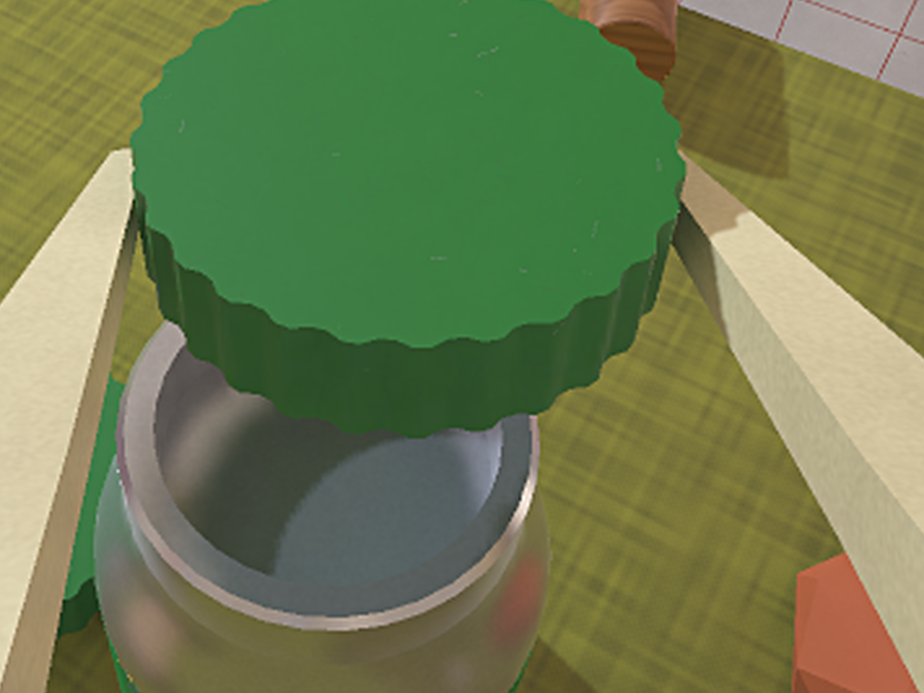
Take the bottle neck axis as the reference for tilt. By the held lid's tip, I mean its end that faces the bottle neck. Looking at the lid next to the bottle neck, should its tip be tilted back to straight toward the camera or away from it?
Its tip should be tilted back away from the camera.
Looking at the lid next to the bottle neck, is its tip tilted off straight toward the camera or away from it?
Its tip is tilted off toward the camera.
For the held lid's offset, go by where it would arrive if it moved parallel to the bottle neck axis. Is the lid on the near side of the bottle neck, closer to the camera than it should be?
No
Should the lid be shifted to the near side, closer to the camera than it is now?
Yes
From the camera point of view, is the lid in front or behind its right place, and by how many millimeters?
Behind, 10.6 mm
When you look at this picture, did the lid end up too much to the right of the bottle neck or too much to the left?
right
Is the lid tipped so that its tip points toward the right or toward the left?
Its tip points toward the right.
